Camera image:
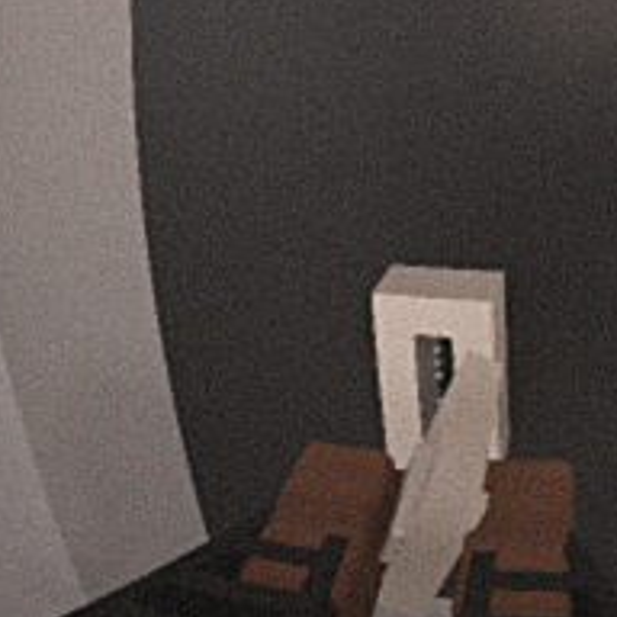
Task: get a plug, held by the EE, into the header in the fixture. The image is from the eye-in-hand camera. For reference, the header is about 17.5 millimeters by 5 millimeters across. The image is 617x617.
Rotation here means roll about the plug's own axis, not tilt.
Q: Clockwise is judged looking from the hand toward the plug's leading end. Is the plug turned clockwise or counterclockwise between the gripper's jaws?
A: clockwise

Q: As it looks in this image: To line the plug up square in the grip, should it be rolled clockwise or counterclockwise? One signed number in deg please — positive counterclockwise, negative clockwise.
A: 23

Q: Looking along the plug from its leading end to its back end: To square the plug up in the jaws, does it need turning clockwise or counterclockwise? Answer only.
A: clockwise

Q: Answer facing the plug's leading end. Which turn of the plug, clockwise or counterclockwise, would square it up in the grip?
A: clockwise
